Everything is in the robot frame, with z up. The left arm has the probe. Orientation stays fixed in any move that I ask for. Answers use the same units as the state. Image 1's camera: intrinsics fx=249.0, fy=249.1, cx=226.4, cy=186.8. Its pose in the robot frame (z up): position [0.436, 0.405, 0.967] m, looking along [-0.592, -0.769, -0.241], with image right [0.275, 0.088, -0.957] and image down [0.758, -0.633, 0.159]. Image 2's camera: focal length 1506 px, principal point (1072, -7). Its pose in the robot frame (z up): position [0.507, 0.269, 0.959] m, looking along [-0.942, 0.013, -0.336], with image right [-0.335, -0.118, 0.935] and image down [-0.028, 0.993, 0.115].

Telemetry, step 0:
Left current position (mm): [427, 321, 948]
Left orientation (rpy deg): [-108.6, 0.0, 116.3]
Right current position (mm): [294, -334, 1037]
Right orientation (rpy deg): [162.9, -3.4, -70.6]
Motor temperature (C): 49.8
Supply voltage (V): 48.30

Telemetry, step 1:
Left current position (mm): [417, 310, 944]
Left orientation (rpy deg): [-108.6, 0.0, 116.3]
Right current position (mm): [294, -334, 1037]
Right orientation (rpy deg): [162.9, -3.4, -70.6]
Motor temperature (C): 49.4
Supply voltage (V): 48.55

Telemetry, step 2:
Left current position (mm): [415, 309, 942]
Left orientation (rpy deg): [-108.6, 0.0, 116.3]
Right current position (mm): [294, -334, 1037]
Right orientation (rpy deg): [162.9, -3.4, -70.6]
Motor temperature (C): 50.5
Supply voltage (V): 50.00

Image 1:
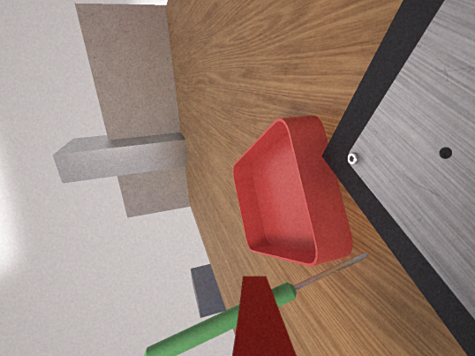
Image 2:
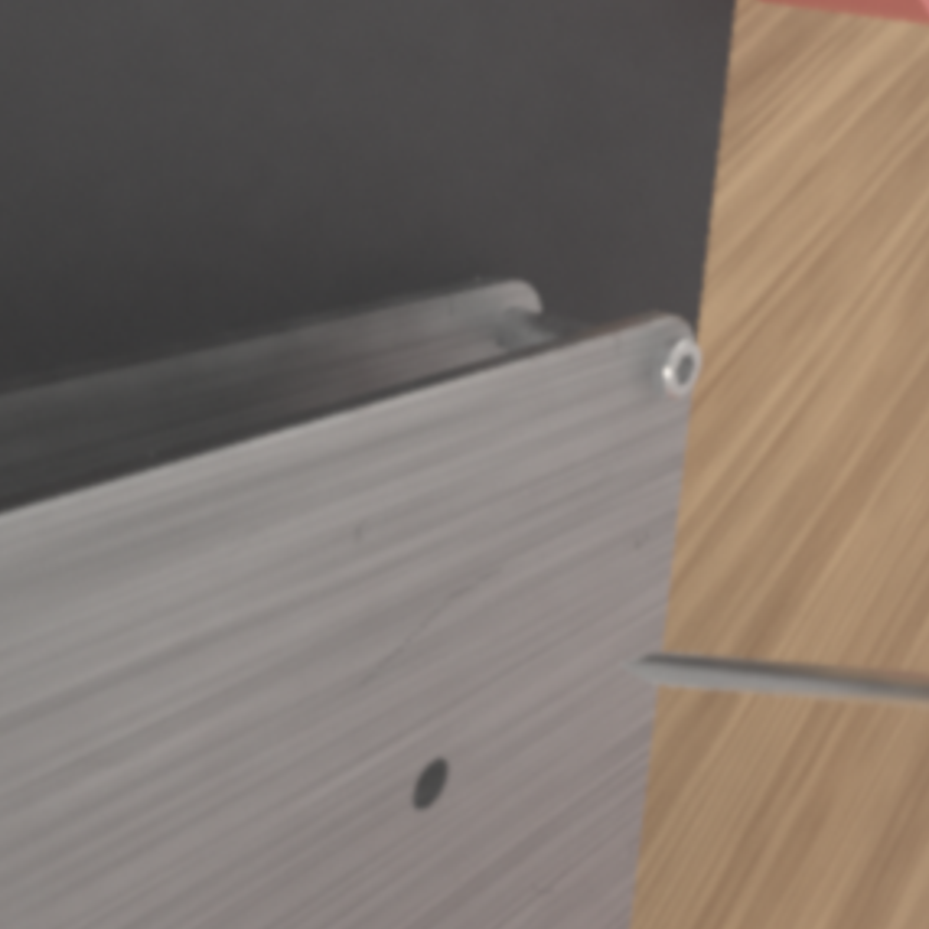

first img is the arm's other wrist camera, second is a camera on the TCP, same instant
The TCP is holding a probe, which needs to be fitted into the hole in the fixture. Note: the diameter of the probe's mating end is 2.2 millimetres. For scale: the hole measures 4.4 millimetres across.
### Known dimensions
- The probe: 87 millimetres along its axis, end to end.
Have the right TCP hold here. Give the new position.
[294, -334, 1037]

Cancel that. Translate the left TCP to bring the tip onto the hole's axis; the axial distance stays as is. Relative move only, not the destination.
[-20, 28, 0]
